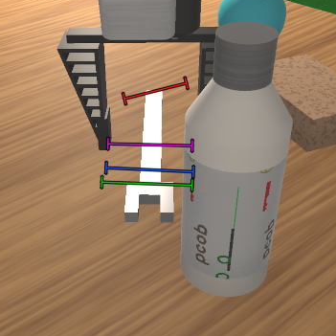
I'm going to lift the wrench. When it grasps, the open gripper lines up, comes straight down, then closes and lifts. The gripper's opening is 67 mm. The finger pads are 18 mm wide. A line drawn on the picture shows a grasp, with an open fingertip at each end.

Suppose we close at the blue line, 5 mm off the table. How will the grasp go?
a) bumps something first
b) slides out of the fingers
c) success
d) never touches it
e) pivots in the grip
c
